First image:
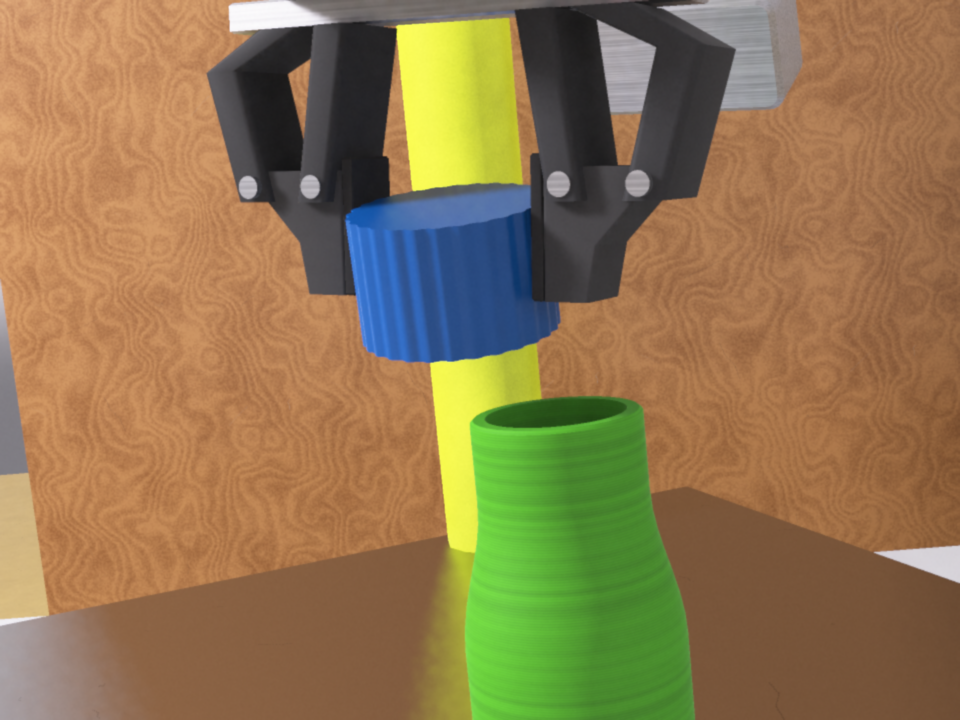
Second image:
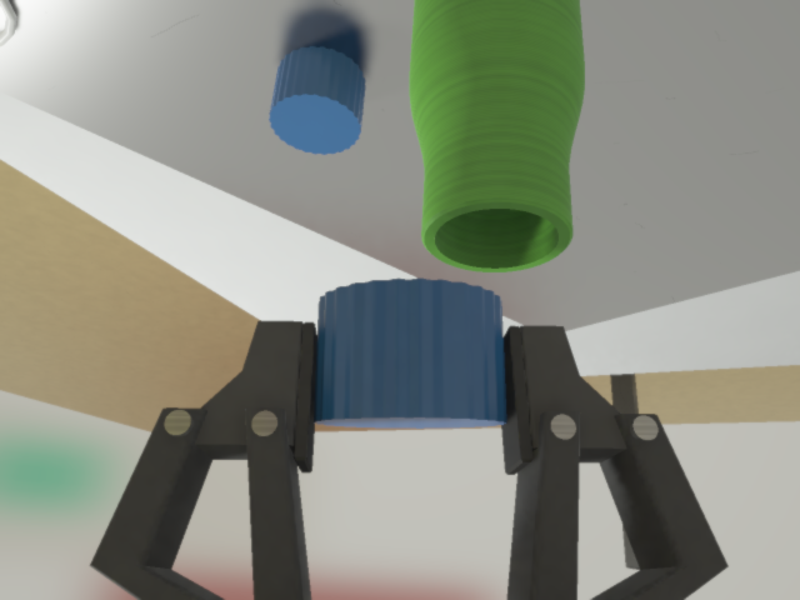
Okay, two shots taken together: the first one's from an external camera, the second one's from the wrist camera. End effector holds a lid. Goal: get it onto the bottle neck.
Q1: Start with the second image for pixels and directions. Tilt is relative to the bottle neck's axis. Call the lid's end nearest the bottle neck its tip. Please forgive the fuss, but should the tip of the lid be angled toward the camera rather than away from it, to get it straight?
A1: No

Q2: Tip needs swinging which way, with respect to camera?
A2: Away from the camera.

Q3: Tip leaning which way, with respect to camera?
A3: Toward the camera.

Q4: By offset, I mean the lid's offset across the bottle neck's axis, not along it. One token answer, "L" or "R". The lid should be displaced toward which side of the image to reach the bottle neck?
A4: R

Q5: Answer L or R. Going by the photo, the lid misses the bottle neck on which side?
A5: L

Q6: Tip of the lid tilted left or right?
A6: Left

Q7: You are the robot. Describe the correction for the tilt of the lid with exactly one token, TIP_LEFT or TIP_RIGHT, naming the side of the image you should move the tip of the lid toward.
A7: TIP_RIGHT

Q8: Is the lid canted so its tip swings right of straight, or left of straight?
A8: Left
